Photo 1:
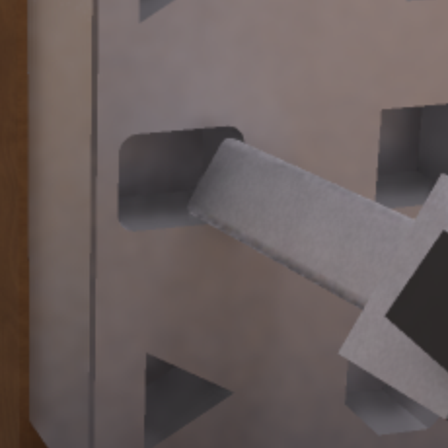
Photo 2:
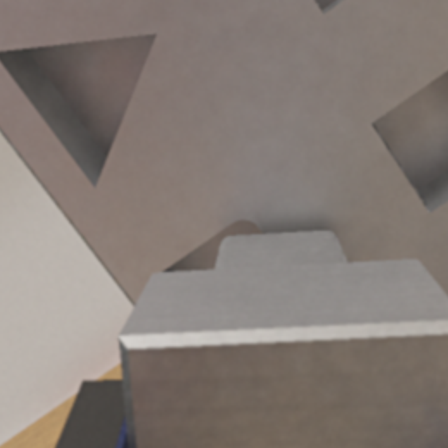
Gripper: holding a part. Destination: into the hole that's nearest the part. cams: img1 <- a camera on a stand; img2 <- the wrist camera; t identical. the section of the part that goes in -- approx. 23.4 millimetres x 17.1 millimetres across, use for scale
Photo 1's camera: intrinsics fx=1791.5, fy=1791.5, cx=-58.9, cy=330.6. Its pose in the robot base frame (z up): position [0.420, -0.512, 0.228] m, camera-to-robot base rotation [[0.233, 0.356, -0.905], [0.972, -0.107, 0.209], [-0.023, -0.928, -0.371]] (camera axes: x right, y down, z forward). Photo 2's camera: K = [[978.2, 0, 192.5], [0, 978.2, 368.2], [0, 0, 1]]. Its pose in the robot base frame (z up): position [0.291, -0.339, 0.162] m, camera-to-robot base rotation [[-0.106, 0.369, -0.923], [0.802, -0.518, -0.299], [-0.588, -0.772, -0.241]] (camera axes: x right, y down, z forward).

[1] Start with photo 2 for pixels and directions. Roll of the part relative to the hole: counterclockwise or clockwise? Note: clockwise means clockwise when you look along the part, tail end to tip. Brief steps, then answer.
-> Across its tip, its midline runs from (222, 278) to (338, 272)
Matched to the hole, that would run from (232, 307) to (328, 242)
So it's rolled about 32° clockwise
=> clockwise
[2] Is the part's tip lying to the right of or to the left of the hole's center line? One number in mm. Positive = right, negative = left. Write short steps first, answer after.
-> Tip at (280, 275), hole at (223, 287)
Gap along the axis ≈ 6.2 mm
Pushed straight in, it lands at (280, 267)
Its miss has a component of 52.6 px right
Scale that way ≈ 4.79 px/mm
Offset = 52.6 / 4.79 = 11.0 mm
=> 11.0
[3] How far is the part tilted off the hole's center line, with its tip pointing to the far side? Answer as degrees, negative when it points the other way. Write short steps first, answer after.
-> If it were straight, the part would be seen about 16° from end-on
It's seen about 12° from end-on
Its tail end leans 16 - 12 = 4° to the near side, so its tip points to the far side
=> 4
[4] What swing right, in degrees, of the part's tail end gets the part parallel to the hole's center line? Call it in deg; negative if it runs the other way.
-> -1
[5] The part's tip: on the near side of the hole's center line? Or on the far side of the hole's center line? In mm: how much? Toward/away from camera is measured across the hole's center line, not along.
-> near side, 6.5 mm
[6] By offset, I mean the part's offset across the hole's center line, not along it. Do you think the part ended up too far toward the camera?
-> Yes
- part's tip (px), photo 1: (249, 196)
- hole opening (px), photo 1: (181, 179)
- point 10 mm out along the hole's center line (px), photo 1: (199, 193)
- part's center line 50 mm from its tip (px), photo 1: (381, 263)
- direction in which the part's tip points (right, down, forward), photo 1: [-0.31, -0.30, 0.90]
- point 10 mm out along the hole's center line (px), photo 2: (219, 302)
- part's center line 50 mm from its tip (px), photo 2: (285, 340)
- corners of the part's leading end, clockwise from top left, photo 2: (219, 236), (337, 229), (339, 313), (224, 319)
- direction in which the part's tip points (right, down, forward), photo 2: [0.07, -0.29, 0.95]
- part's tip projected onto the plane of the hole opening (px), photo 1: (238, 188)
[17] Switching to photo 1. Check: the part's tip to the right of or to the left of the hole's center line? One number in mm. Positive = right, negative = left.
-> 12.4
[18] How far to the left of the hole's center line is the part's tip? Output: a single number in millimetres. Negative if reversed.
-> -12.4
